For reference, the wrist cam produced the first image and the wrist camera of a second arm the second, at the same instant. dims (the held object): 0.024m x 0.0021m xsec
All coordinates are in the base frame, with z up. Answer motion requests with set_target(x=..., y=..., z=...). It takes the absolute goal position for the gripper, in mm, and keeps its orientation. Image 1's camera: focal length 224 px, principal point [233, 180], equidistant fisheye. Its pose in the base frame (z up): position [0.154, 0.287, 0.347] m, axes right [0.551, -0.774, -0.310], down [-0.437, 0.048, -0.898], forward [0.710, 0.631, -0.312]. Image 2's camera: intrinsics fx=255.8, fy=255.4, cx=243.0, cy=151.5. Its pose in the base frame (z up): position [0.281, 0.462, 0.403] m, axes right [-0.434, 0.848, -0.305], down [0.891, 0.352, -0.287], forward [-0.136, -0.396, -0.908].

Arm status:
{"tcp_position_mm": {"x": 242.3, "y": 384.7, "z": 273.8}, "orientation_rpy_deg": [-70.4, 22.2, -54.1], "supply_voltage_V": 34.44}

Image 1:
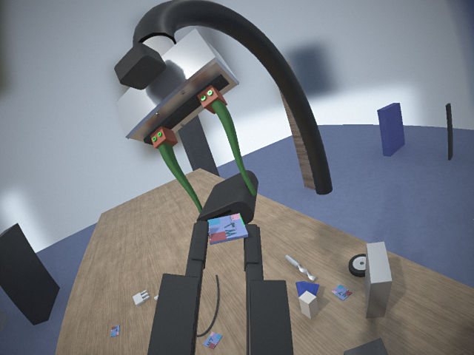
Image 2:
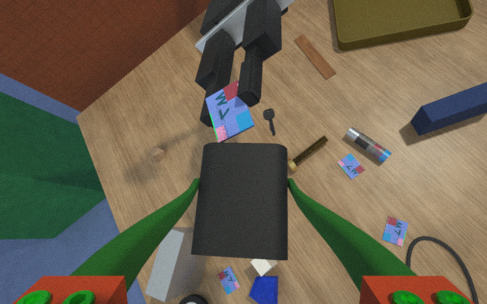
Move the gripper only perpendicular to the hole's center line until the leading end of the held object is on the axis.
set_target(x=239.5, y=391.1, z=271.6)
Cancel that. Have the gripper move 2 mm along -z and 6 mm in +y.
set_target(x=242.3, y=390.7, z=271.8)
